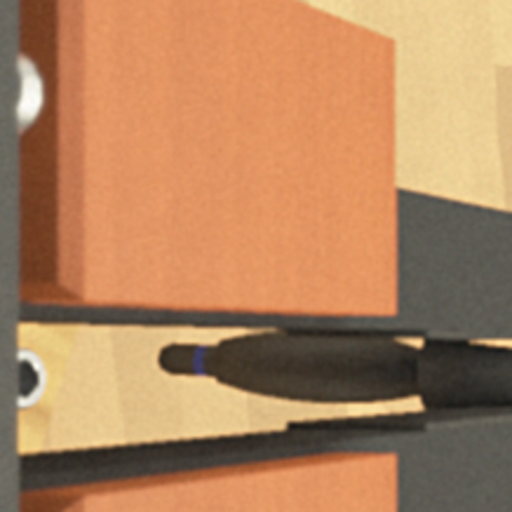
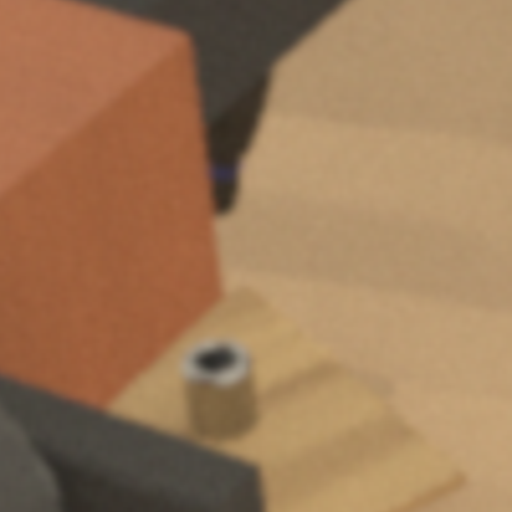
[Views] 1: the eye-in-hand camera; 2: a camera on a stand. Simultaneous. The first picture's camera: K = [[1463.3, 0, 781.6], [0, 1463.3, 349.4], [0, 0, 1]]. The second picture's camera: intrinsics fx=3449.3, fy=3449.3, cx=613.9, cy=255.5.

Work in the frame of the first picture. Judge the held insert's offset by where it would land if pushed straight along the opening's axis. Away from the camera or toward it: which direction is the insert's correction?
Toward the camera.
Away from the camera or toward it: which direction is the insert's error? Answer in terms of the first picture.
Away from the camera.
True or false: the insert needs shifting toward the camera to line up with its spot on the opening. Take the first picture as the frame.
True
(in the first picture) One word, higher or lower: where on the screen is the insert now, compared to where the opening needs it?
higher
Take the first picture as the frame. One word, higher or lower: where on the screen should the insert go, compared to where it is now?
lower
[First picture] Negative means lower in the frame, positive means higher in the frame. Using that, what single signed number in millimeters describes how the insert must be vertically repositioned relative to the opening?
-2.4 mm
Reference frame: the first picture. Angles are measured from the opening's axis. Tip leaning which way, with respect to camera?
Toward the camera.
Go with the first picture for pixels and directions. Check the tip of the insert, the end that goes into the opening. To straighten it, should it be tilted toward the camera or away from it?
Away from it
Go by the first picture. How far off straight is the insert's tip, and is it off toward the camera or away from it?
15°, toward the camera
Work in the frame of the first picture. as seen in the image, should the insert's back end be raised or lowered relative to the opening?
it should be raised.
